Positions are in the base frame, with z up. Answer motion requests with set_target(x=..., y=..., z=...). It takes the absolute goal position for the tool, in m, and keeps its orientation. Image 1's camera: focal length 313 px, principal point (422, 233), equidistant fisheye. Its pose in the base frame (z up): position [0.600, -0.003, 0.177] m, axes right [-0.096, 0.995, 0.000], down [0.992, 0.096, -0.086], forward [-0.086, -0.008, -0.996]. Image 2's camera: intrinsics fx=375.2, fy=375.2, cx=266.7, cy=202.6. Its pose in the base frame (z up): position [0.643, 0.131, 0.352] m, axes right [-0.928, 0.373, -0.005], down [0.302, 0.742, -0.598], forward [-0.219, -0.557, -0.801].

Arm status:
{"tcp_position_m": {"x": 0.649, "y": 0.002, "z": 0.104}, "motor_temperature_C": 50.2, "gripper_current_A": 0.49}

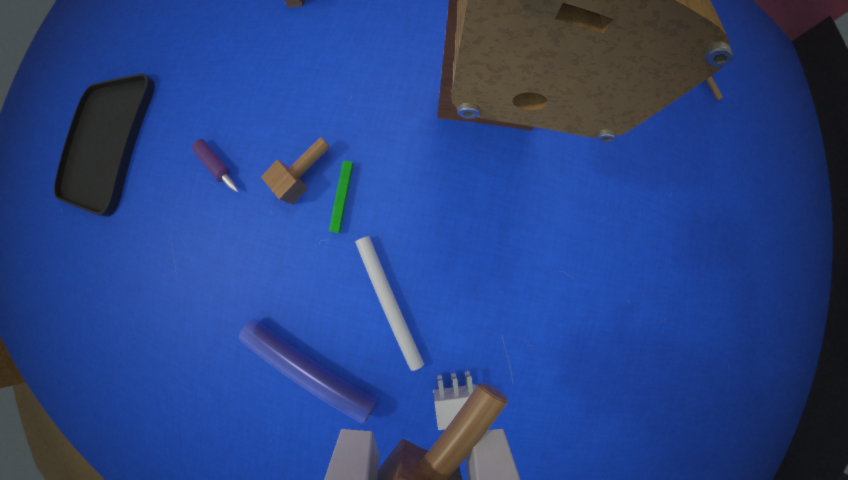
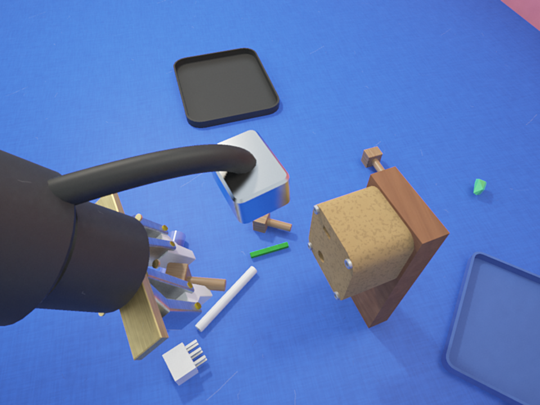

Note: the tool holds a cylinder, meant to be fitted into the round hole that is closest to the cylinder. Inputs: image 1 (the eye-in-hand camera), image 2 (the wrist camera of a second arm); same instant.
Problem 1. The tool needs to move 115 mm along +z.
set_target(x=0.649, y=0.002, z=0.219)
